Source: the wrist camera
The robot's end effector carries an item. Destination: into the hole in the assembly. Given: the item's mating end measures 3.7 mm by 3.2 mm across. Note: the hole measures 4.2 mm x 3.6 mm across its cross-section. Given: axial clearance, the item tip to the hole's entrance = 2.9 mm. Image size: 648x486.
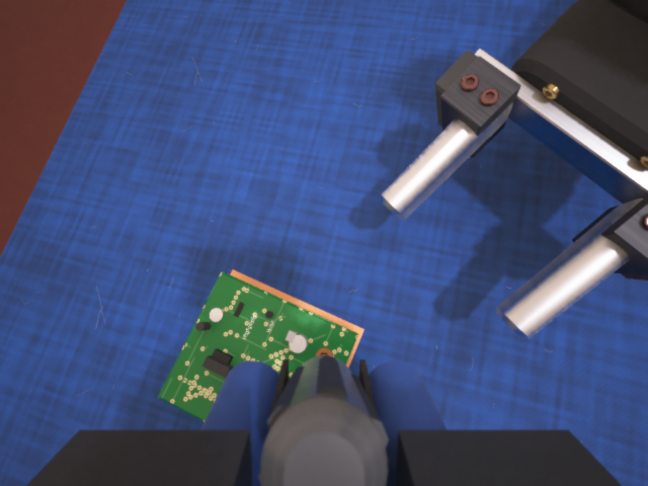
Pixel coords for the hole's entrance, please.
(324, 357)
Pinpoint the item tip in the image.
(324, 358)
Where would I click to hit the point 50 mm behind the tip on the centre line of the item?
(324, 385)
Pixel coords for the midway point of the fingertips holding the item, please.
(324, 398)
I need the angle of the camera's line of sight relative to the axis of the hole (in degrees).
7°
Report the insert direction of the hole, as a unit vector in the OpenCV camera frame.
[0.05, 0.22, 0.97]
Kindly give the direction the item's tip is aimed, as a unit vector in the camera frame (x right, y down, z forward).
[0.00, 0.21, 0.98]
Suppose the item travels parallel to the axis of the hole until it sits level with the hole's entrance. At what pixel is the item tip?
(324, 357)
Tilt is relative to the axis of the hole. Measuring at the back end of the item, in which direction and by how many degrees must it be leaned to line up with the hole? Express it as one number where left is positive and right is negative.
+3°
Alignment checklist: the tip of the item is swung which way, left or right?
left
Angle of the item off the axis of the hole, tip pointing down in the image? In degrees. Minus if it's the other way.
-1
